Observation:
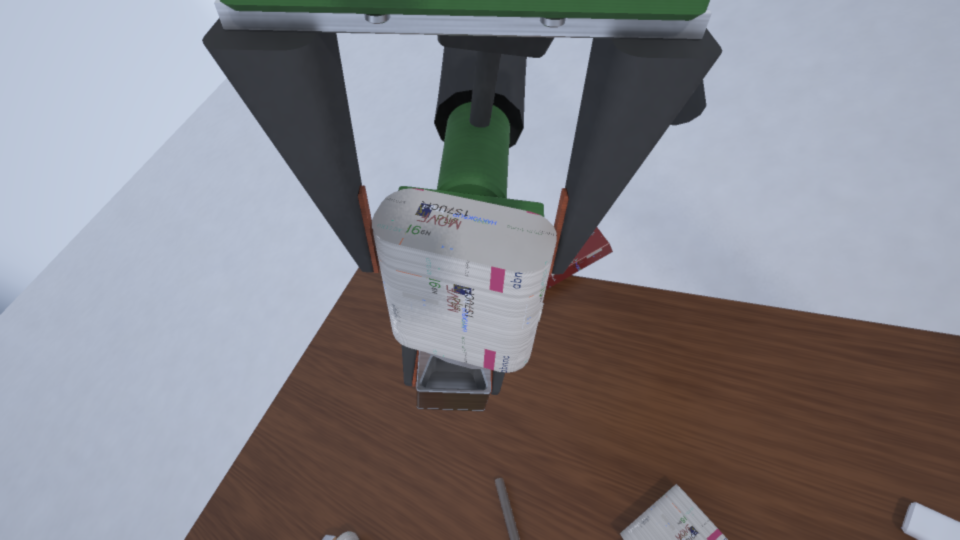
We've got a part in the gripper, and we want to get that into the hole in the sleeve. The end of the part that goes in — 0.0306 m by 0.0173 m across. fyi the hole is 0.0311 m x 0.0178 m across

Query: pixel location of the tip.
(462, 358)

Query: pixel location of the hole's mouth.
(454, 370)

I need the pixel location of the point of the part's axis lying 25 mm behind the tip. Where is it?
(462, 327)

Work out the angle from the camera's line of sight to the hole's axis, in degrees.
24°

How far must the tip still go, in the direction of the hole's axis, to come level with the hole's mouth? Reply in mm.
22 mm

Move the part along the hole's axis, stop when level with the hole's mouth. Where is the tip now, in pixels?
(458, 378)

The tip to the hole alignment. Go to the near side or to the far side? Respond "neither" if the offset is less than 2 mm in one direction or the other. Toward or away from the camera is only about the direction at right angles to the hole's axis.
far side

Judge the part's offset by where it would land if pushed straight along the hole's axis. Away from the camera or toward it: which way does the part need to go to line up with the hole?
away

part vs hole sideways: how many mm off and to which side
3 mm, right

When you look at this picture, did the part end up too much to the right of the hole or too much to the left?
right

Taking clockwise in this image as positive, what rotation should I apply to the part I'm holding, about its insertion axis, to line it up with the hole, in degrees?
-16°

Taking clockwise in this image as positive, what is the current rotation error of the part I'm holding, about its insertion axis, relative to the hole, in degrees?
+16°

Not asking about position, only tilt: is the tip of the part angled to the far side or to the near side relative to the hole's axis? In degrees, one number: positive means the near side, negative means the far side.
3

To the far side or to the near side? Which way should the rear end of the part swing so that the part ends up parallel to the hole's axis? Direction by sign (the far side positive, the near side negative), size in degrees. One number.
-3
